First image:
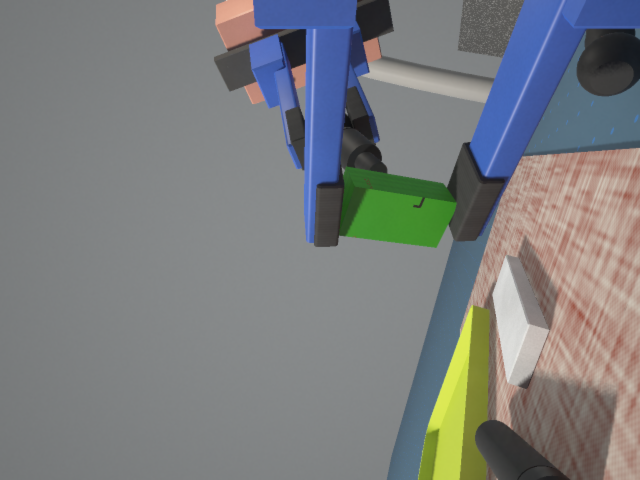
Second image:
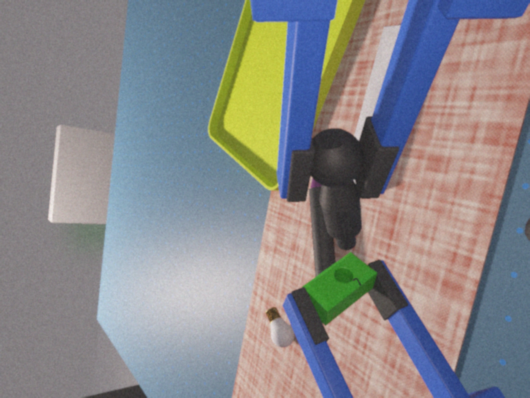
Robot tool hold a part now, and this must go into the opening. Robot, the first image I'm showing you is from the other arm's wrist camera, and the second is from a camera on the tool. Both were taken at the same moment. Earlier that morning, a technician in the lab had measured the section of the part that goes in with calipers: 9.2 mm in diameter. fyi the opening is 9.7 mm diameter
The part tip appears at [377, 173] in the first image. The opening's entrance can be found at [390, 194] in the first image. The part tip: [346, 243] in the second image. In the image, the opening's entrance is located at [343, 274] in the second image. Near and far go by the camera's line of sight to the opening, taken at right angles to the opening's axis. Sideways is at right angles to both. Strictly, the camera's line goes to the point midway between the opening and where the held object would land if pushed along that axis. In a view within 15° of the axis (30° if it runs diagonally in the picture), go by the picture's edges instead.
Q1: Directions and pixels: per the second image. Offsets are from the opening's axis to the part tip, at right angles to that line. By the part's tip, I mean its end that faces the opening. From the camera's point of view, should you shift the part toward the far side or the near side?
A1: The near side
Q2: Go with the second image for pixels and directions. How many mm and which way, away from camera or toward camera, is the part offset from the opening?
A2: 2.8 mm away from the camera.
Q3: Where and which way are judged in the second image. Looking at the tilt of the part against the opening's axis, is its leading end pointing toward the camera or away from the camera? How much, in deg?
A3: away, 5°
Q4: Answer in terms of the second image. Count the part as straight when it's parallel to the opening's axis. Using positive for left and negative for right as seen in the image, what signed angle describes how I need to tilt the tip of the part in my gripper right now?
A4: 11°
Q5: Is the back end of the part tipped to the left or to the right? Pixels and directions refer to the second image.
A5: left
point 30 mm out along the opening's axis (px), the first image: [370, 158]
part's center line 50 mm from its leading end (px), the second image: [334, 163]
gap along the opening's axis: 21.3 mm
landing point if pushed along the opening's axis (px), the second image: [342, 270]
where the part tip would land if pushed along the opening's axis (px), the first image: [392, 201]
